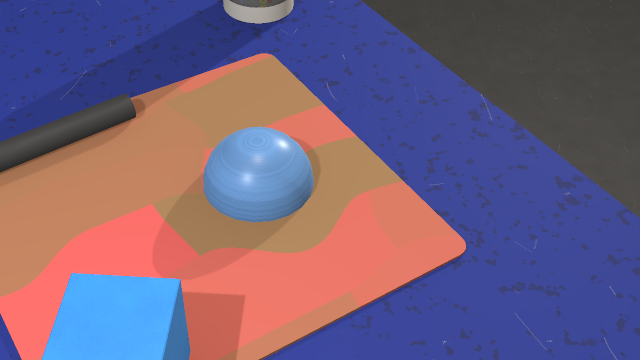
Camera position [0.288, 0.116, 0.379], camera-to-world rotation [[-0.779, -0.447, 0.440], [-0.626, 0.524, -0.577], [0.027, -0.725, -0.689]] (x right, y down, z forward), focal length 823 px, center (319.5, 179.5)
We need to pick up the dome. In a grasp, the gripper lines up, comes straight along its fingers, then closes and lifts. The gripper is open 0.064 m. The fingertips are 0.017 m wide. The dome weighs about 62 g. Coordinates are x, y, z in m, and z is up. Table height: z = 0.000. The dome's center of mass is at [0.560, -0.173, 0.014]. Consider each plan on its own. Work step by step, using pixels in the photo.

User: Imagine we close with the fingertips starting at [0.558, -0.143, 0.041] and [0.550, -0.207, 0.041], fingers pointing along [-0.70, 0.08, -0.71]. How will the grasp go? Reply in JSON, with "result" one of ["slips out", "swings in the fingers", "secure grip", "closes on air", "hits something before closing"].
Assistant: Open fingertips: [226, 160] and [302, 115]
Their height above the table: 0.041 m
Way in: clear.
The fingers overlap it by 0.002 m from their tips.
They meet a corner or a slope.
That's too steep for friction to hold.
Answer: {"result": "slips out"}

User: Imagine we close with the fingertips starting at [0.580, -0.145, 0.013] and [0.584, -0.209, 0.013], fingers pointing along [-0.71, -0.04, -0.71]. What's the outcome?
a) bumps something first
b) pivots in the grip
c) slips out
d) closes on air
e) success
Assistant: Open fingertips: [205, 175] and [266, 125]
Their height above the table: 0.013 m
Way in: clear.
The fingers overlap it by 0.012 m from their tips.
They meet a corner or a slope.
That's too steep for friction to hold.
Answer: c
